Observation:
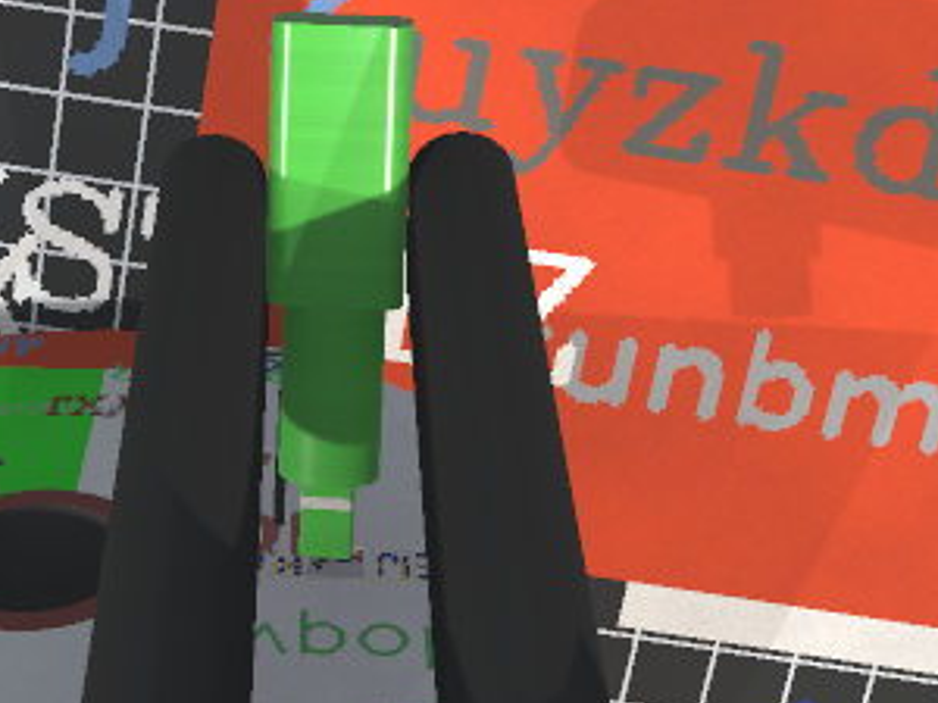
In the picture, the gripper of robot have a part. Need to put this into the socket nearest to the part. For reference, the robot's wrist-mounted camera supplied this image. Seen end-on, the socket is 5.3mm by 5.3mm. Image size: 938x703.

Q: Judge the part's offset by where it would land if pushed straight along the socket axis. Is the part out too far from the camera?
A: No
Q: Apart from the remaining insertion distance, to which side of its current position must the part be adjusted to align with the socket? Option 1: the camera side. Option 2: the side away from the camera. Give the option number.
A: 2
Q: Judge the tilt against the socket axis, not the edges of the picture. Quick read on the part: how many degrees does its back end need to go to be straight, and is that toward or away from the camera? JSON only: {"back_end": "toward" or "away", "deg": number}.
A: {"back_end": "toward", "deg": 10}
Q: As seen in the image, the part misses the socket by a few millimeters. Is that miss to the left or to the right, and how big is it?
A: To the left, 0.9 mm
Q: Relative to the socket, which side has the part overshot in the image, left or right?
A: Left
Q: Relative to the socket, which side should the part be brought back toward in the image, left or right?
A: Right
